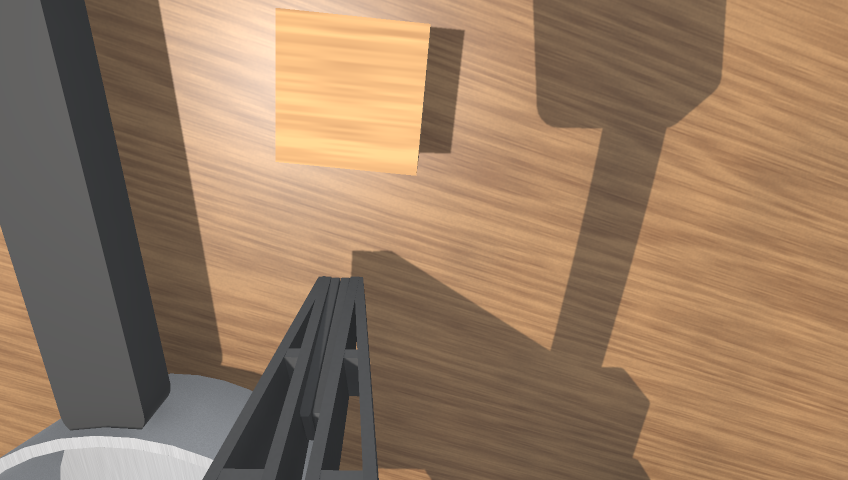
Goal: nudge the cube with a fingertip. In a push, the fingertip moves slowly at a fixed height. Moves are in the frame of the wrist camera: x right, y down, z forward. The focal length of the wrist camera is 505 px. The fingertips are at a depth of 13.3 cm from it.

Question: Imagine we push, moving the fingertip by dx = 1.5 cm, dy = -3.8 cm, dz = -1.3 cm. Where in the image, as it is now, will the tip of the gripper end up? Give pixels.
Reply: (395, 133)

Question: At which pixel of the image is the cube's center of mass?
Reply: (359, 92)

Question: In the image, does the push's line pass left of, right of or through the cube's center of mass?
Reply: Right of it

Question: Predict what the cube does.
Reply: It slides, and turns counterclockwise by about 20° (seen from above).
